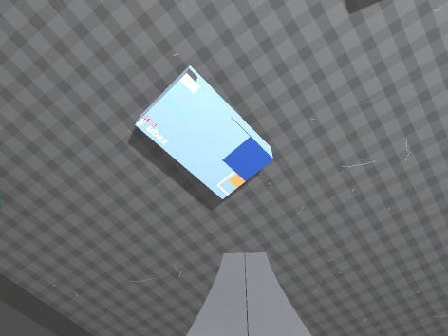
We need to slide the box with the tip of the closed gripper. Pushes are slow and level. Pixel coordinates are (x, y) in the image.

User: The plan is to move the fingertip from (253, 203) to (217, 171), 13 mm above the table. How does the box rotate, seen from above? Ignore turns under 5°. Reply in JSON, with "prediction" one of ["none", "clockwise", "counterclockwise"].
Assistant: {"prediction": "clockwise"}
